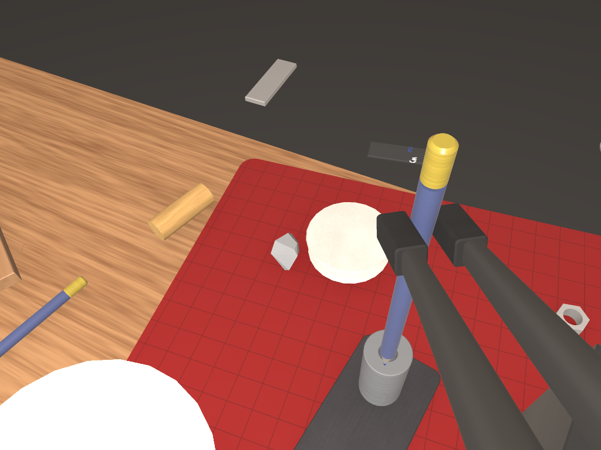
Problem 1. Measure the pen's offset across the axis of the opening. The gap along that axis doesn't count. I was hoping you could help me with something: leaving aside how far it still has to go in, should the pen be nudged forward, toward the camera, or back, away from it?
back

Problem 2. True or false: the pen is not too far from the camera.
True

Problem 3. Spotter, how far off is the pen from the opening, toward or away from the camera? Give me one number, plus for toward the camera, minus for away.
+8.1 mm
